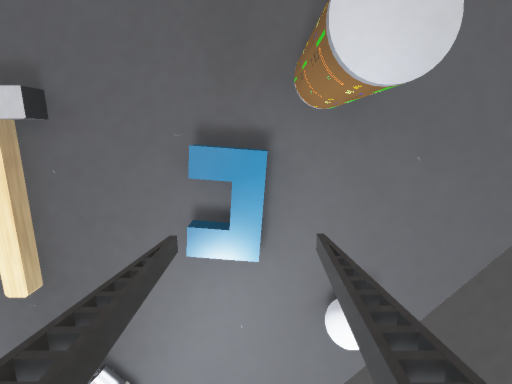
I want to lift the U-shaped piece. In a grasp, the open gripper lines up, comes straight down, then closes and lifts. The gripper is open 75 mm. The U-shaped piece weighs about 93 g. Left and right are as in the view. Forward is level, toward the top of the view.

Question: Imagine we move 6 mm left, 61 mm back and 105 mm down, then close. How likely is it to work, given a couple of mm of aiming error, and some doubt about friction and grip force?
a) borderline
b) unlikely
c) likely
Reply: b

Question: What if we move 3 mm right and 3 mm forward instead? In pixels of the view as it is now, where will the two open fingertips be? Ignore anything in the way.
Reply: [182, 238] and [321, 236]

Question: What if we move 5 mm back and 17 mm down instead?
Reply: [186, 240] and [310, 239]

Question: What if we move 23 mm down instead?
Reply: [188, 229] and [309, 227]

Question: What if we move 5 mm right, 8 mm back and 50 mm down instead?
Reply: [205, 226] and [310, 225]

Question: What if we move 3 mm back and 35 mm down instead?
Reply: [193, 228] and [306, 226]

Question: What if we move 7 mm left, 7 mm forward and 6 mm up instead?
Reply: [160, 234] and [305, 232]

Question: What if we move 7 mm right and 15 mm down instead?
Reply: [195, 233] and [322, 232]

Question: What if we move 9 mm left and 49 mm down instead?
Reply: [184, 217] and [290, 215]
